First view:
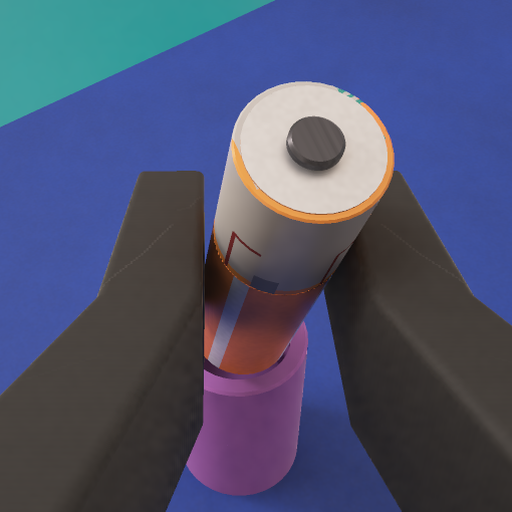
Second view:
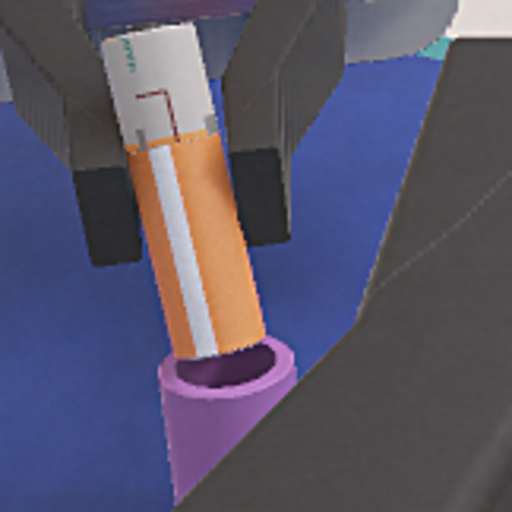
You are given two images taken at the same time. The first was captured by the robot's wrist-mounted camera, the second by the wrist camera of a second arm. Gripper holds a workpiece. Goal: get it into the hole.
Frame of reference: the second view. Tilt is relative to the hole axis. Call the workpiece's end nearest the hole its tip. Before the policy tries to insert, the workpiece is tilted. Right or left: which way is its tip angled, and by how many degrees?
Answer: Right, 6 degrees
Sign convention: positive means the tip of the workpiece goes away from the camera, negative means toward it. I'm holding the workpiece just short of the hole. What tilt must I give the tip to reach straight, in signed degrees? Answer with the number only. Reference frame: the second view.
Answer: 20
